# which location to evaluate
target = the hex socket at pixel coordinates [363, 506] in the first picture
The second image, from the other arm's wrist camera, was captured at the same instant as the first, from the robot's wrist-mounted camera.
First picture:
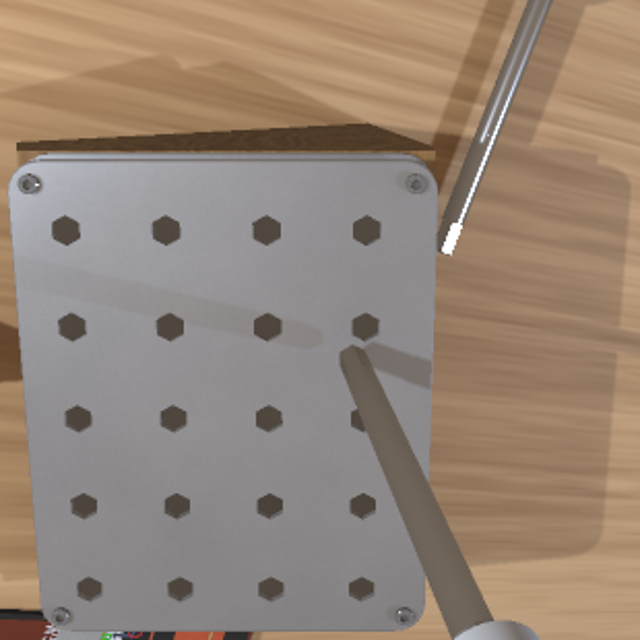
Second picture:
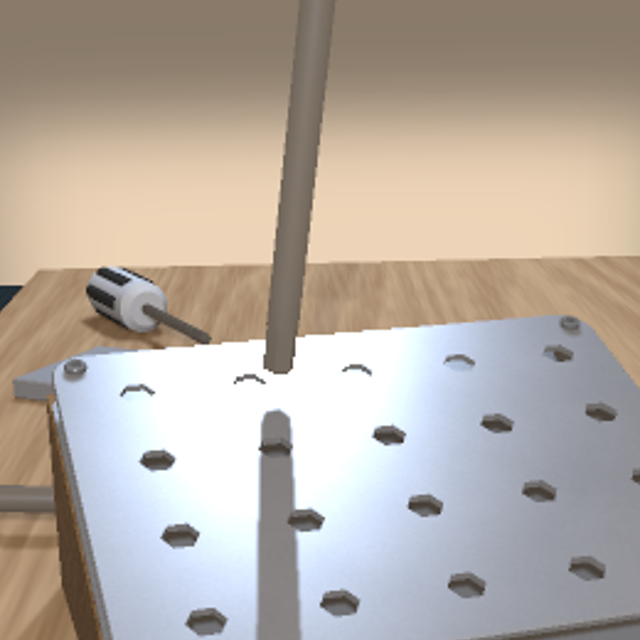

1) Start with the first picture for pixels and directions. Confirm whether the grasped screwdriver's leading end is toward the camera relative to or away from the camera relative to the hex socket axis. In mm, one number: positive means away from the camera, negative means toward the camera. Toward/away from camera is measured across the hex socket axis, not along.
-44.3
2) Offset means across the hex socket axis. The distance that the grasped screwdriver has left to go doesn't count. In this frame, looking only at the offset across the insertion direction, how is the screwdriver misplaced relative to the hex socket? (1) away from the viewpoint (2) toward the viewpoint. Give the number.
2
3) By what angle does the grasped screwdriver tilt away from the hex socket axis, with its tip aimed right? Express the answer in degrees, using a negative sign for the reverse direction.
-10
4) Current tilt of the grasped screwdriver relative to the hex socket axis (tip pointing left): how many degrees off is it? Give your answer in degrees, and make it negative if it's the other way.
10
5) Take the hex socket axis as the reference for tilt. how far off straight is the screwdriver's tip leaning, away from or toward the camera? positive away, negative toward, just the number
-7°
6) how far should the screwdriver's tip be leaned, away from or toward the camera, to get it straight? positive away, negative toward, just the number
+7°
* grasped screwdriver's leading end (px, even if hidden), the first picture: (351, 356)
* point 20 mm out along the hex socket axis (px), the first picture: (367, 557)
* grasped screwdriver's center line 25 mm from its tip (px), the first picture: (377, 415)
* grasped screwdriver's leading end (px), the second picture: (277, 369)
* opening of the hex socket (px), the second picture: (459, 362)
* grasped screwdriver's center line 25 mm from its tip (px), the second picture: (289, 259)
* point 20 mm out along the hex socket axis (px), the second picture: (470, 287)
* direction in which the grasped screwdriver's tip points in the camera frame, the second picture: [-0.12, 0.90, 0.41]
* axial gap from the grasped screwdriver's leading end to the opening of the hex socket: 5.4 mm
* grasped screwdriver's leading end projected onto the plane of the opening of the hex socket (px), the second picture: (276, 389)
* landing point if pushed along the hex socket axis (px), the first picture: (350, 347)
